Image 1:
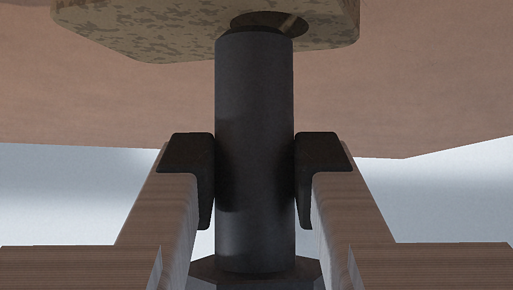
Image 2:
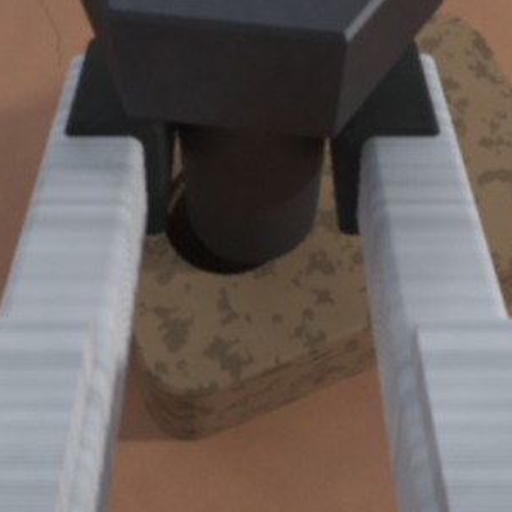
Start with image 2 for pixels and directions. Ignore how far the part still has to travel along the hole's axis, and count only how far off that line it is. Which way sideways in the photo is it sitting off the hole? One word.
right

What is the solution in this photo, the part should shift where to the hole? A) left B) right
A

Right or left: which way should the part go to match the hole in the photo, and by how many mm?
Left, 3.4 mm

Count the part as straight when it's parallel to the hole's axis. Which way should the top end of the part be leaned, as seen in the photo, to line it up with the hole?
Right

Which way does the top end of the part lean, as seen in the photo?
Left

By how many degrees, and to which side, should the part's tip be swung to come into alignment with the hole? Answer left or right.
3 degrees, left
